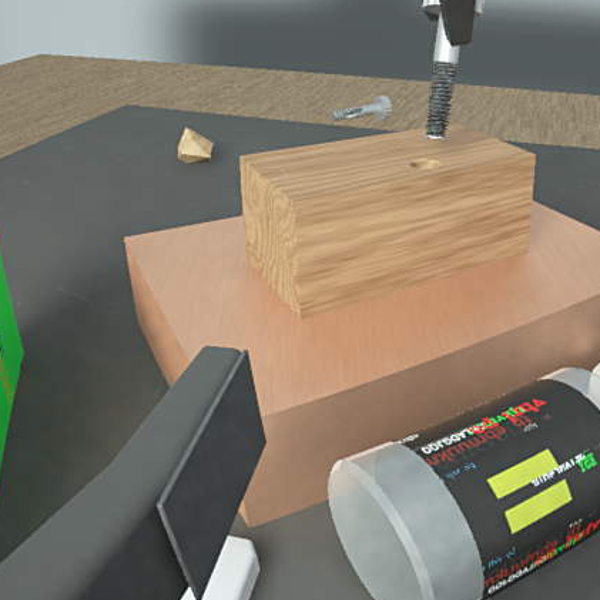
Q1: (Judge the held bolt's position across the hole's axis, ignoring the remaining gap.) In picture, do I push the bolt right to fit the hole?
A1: No

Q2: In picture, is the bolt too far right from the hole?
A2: Yes

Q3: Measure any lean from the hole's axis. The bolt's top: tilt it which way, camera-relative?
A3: Toward the camera.

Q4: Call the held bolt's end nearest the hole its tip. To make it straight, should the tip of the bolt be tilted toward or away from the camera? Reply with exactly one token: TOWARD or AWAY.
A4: AWAY

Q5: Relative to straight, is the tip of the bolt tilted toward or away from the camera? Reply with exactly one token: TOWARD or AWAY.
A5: TOWARD

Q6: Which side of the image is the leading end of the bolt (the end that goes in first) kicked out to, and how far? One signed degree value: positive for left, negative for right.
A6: 6°

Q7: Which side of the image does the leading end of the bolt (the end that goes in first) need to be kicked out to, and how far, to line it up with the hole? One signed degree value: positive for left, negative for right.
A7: -6°
